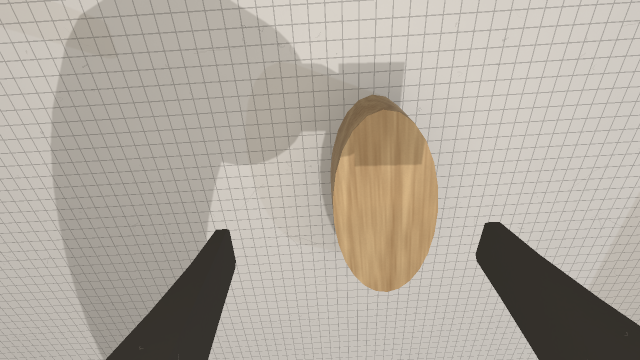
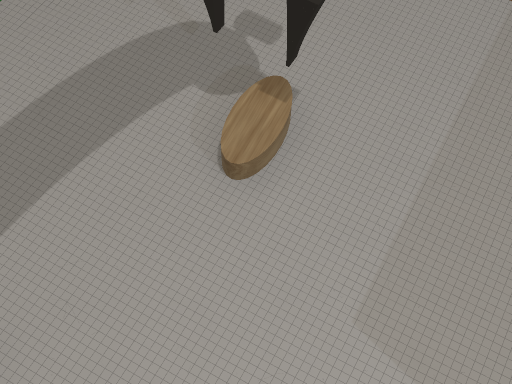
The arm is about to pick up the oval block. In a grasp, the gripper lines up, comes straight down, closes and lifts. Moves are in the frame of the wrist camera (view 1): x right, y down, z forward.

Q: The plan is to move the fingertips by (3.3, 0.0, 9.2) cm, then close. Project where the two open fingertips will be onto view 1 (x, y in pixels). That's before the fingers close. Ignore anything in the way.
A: (325, 214) and (454, 210)

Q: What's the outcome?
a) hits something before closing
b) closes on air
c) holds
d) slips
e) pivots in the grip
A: c

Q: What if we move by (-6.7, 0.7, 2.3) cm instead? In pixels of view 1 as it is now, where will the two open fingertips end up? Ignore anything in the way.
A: (87, 250) and (289, 244)
